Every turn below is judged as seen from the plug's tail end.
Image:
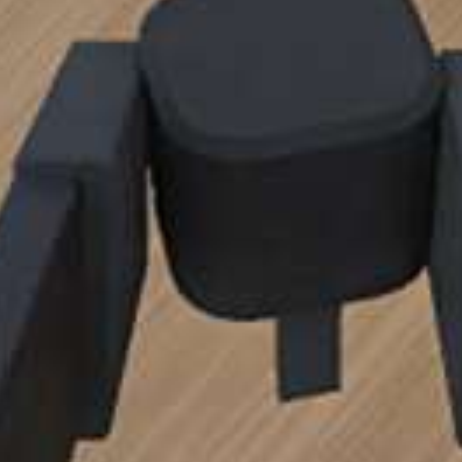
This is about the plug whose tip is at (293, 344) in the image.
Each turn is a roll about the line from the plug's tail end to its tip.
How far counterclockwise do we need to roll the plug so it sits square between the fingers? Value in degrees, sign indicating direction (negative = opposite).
-15
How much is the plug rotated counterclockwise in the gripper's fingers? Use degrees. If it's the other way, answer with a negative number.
15
